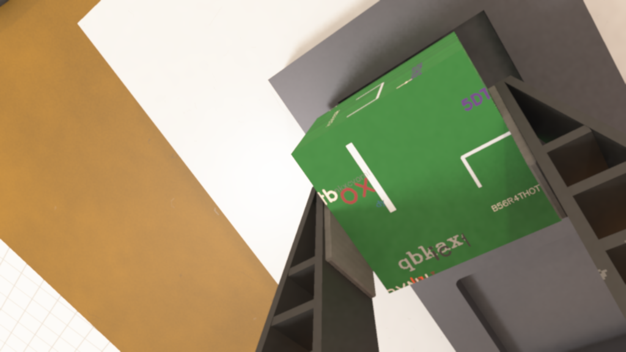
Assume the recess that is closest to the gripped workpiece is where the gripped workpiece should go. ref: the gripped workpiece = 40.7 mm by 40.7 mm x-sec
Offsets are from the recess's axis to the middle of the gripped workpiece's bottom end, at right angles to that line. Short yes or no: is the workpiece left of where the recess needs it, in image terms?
Yes

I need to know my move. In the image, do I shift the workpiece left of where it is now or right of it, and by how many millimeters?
Right of it, 6.6 mm

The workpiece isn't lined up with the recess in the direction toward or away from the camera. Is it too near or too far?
Too far
